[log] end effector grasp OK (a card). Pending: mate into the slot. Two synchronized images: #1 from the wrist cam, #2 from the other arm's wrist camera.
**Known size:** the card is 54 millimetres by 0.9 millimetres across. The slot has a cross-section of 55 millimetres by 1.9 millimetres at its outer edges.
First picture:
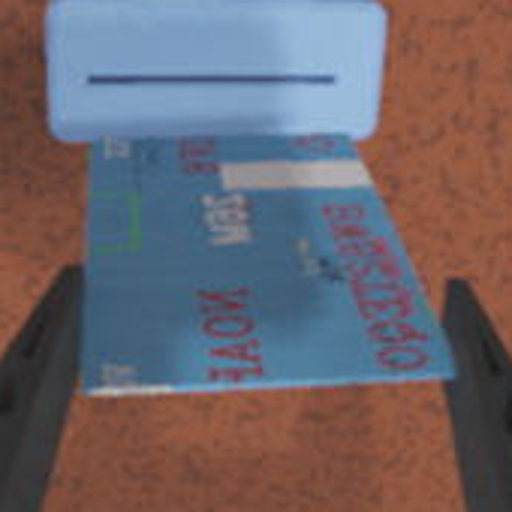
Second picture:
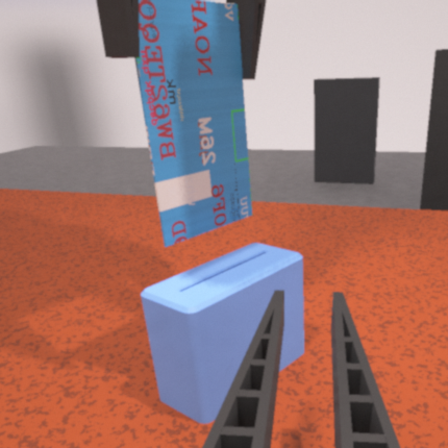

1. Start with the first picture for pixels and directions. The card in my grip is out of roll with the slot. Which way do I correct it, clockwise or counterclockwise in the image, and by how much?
Clockwise, by 2°.

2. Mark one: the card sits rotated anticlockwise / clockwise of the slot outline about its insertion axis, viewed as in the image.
anticlockwise

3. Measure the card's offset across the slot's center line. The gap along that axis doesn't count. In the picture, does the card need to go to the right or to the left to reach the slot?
It needs to go to the right.

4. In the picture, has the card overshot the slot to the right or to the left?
It has overshot to the left.

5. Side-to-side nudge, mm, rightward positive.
1.6 mm

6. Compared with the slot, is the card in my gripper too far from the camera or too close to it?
It's too far from the camera.

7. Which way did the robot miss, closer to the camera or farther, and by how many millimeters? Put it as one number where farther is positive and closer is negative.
+6.3 mm
